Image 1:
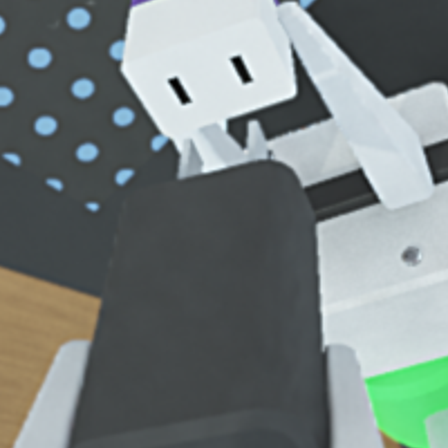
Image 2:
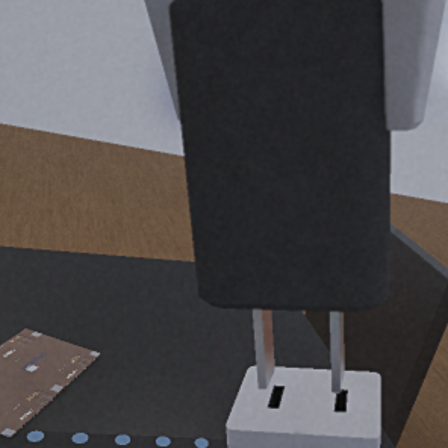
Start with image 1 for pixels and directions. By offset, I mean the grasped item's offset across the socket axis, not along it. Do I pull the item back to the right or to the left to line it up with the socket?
left

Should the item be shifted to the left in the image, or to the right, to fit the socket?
It should be shifted to the left.

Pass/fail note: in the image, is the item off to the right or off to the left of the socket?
Off to the right

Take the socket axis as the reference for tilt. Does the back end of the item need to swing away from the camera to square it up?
Yes

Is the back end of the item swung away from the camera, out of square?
No

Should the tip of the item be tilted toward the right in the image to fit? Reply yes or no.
no

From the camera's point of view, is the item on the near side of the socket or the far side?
The far side.

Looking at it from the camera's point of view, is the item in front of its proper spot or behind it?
behind

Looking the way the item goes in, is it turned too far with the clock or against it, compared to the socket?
With it

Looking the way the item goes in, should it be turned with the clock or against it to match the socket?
Against it

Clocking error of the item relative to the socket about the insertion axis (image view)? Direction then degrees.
CW 2 deg

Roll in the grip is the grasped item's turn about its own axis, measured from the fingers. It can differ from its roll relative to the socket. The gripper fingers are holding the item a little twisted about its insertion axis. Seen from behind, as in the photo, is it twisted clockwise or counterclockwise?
Counterclockwise

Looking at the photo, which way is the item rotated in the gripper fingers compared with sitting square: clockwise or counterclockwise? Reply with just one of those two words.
counterclockwise

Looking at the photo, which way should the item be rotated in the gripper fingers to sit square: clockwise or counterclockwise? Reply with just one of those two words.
clockwise
